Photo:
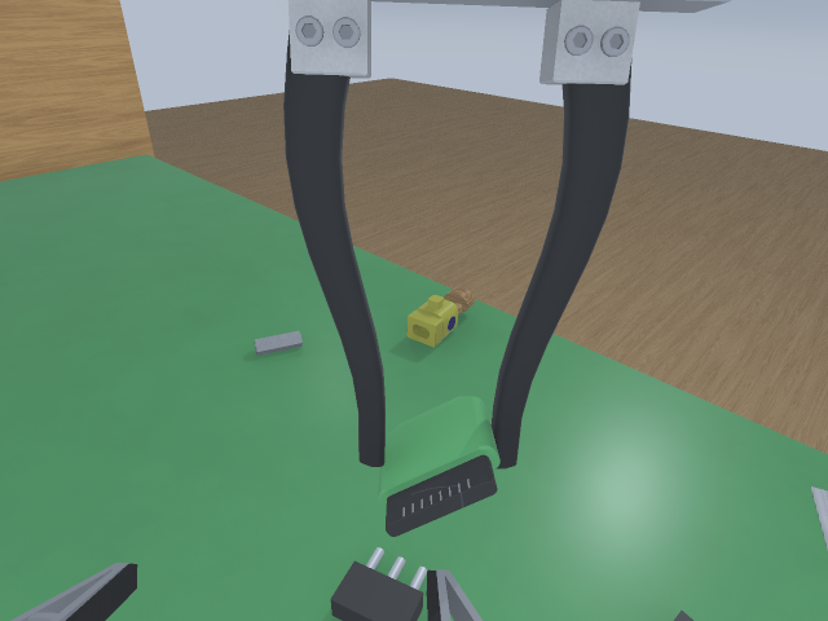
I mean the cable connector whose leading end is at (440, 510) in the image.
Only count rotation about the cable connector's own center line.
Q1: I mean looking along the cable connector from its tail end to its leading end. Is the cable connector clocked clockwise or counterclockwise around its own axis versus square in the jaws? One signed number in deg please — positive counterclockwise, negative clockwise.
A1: -30

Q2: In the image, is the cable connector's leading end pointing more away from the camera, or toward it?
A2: Toward
